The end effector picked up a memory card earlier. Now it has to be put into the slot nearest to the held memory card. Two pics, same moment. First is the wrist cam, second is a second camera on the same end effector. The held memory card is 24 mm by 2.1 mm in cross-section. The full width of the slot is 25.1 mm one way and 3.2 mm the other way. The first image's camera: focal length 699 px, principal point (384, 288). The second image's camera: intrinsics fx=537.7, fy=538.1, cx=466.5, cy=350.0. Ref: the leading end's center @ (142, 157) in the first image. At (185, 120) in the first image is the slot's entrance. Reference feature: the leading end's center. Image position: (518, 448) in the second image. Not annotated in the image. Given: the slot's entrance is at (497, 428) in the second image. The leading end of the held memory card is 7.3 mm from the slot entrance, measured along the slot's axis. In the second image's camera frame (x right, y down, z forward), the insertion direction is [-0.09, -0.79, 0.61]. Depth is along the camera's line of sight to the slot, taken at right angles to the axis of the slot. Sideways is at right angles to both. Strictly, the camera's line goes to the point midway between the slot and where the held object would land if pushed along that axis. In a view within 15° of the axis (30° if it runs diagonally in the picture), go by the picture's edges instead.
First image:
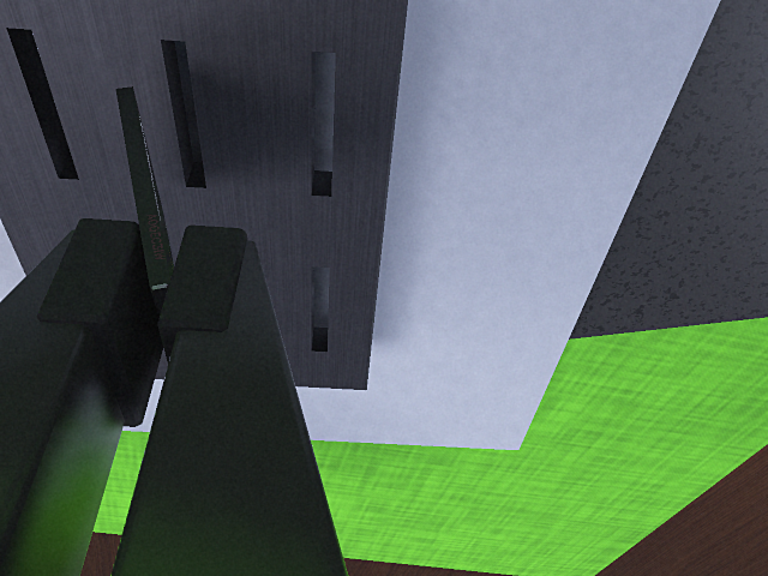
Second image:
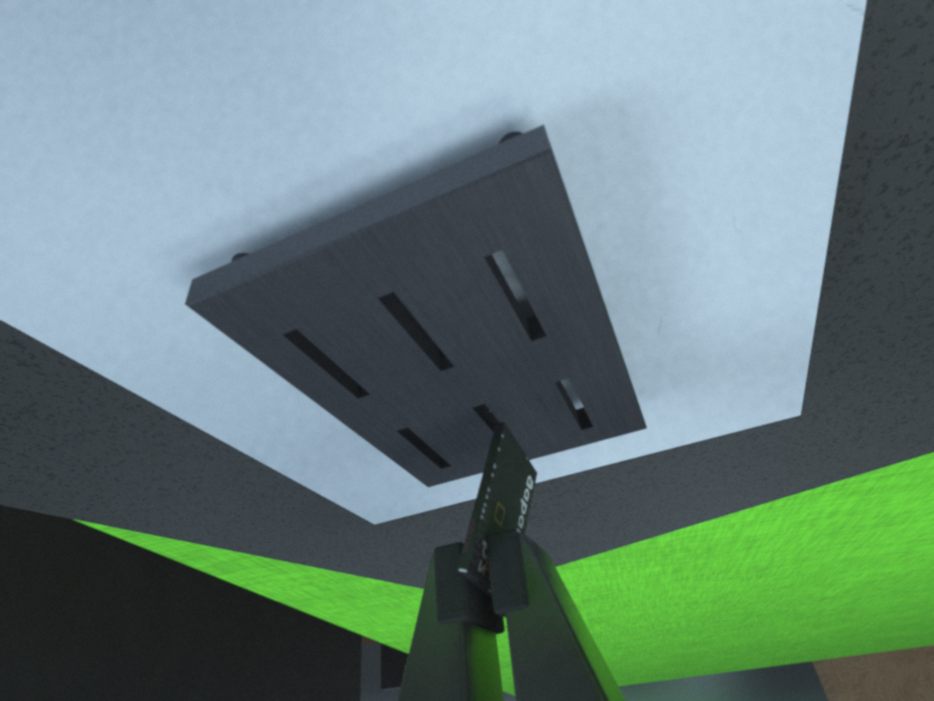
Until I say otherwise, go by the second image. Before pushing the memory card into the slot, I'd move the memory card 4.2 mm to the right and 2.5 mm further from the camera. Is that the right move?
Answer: Not yet. That move goes the wrong way. Swing the memory card's tail end 20° to the right, pivoting on its leading end. Shift the memory card 4.2 mm to the left and 2.5 mm further from the camera. Then slide it straight in.
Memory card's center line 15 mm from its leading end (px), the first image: (157, 237)
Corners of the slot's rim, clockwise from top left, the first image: (160, 39), (185, 41), (206, 188), (185, 186)
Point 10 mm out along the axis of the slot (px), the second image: (503, 466)
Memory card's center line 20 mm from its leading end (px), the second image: (498, 532)
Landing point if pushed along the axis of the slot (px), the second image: (513, 421)
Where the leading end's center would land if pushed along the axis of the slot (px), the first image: (154, 126)
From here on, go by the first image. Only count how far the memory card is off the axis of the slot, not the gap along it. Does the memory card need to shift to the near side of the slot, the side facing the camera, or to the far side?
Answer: near
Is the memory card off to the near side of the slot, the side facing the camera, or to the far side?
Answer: far
